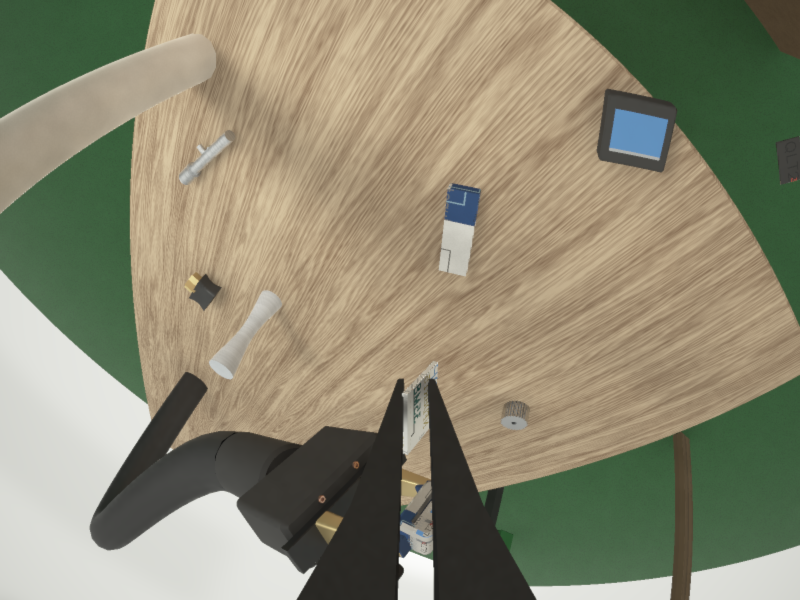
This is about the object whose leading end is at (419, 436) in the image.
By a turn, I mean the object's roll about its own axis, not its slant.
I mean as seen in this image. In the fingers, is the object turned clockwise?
Yes
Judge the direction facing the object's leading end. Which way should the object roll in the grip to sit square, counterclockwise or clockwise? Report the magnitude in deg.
Clockwise, 30°
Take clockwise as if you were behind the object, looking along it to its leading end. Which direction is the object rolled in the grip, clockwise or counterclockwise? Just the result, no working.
Clockwise
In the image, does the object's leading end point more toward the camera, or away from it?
Away
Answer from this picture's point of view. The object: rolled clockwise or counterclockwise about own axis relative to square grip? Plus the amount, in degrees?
Clockwise, 30°
